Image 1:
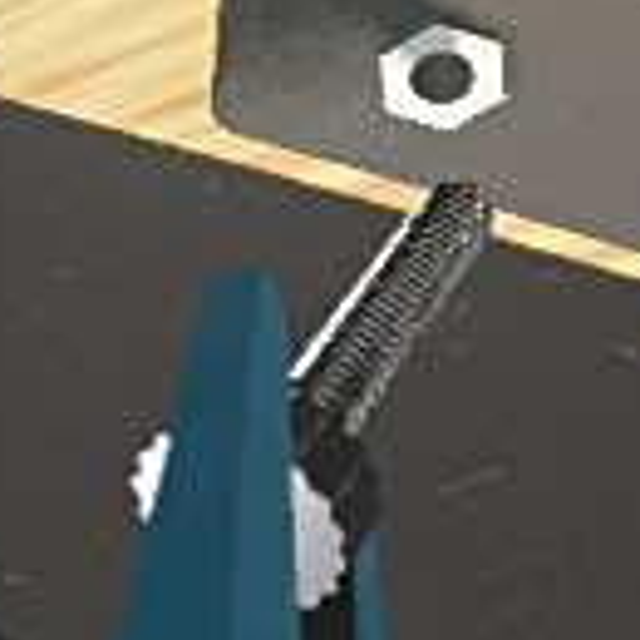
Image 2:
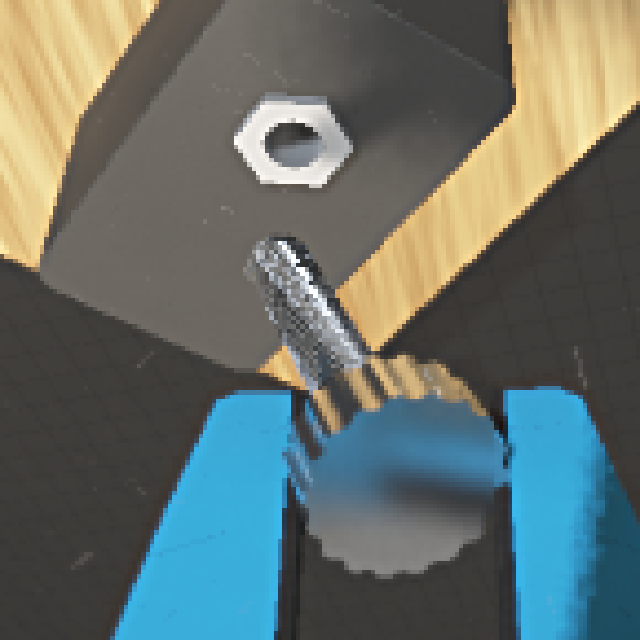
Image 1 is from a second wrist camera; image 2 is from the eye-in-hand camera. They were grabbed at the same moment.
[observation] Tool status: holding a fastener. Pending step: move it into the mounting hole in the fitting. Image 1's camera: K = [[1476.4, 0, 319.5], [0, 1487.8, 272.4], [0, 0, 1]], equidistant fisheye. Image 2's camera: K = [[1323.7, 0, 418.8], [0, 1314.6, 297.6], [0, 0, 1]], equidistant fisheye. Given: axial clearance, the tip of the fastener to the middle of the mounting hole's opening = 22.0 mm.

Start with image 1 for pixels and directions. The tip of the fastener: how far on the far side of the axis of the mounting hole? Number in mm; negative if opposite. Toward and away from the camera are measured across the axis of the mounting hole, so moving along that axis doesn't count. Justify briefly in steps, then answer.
Image 1: tip at [462, 208], mounting hole at [442, 78]
Image 2: tip at [278, 262], mounting hole at [293, 145]
Let g be the gap along the axis, d the offset away from image 1's camera, and s the offset to the right in image 1
s ≈ 0.7 mm
In image 1 it looks 14.3 mm out along the axis: 0.63 g + 0.78 d = 14.3
In image 2 it looks -0.4 mm across the axis (right is positive): -1.0 d + 0.03 s = -0.4
Solving: g = 22.2 mm, d = 0.4 mm
=> 0.4
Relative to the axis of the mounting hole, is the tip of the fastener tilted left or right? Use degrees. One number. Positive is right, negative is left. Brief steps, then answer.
Tip at [462, 208]
30 mm back along its center line: [354, 361]
If it were straight, that would be at [485, 429]
The difference has a component of 122.4 px left
At about 10.6 px/mm, that's 122.4 / 10.6 = 11.5 mm
Its rear end leans asin(11.5 / 30) = 23° that way, so its tip points right
=> 23
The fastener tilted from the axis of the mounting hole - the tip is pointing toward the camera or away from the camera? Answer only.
away
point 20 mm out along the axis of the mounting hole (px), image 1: [454, 193]
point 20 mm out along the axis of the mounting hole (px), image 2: [283, 247]
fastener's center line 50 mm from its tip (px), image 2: [394, 465]
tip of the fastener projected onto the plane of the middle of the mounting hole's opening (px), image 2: [289, 148]
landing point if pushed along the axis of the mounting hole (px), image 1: [448, 80]
